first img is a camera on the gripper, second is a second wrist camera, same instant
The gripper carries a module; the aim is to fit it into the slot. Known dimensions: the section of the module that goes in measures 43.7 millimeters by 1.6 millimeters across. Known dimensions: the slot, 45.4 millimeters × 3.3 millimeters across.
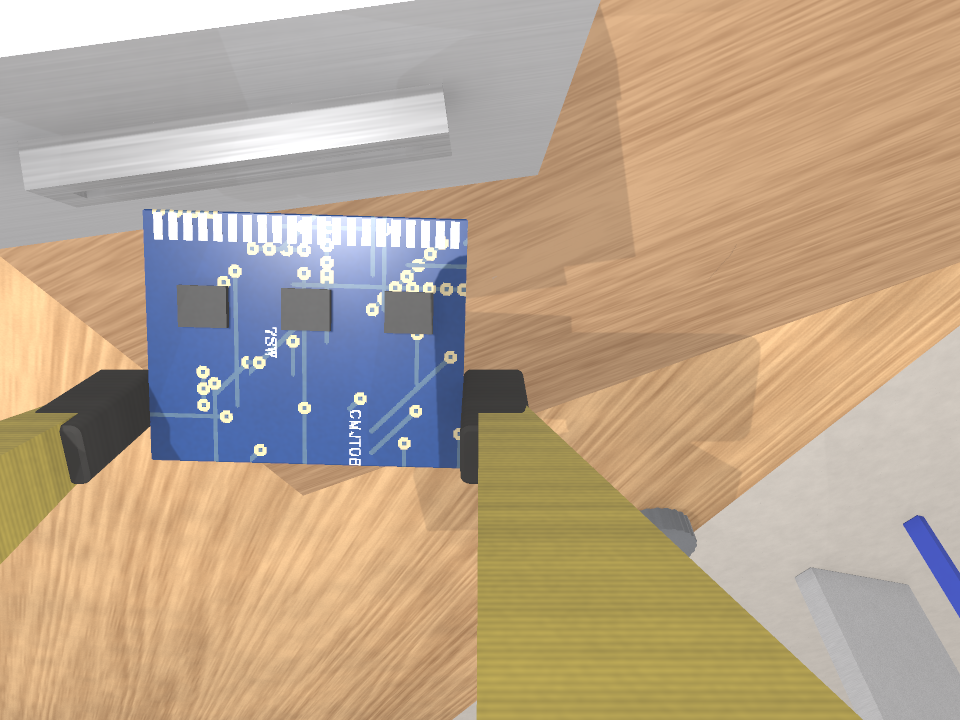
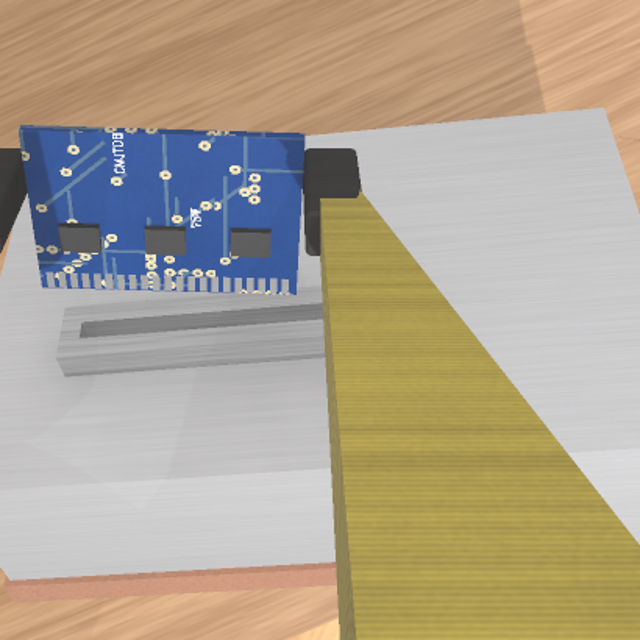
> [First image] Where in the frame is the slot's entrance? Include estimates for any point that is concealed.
(251, 172)

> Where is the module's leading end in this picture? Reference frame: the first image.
(307, 214)

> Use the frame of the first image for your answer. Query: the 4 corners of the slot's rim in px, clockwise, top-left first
(72, 193), (422, 144), (424, 152), (87, 198)

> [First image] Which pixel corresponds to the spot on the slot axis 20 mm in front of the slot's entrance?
(273, 323)

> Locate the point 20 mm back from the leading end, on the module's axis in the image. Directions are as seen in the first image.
(307, 360)

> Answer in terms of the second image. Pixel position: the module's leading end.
(169, 288)

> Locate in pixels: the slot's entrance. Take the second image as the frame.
(207, 320)

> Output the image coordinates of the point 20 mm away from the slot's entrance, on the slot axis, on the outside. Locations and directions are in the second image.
(184, 247)

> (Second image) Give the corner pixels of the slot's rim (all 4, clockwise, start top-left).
(81, 322), (337, 301), (338, 317), (79, 338)

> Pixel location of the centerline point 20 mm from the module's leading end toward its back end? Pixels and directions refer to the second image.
(165, 203)

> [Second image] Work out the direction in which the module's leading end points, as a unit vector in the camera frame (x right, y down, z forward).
[-0.03, 0.81, 0.59]

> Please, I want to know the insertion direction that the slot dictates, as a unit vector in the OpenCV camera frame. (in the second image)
[0.14, 0.74, 0.66]

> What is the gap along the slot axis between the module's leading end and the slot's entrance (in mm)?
5.8

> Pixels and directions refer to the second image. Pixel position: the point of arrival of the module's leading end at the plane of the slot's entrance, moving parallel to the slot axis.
(176, 308)

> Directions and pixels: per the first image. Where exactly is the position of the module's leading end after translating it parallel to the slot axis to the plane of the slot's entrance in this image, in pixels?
(301, 172)

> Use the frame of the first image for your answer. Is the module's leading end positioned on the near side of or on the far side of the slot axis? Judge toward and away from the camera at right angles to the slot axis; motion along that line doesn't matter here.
far side

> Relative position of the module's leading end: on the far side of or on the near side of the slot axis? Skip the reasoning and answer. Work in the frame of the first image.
far side

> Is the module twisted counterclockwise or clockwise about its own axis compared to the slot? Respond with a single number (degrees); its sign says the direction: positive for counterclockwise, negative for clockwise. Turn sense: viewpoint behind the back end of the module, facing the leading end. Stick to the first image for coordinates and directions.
0.0

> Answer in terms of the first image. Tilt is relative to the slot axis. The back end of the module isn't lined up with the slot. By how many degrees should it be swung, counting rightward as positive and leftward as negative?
+7.7°

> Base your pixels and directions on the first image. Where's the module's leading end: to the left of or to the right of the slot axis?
right

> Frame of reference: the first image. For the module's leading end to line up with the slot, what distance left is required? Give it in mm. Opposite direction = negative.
6.3

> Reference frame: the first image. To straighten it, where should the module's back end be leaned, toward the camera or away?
It should be leaned toward the camera.

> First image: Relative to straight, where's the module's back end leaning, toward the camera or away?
It's leaning away from the camera.
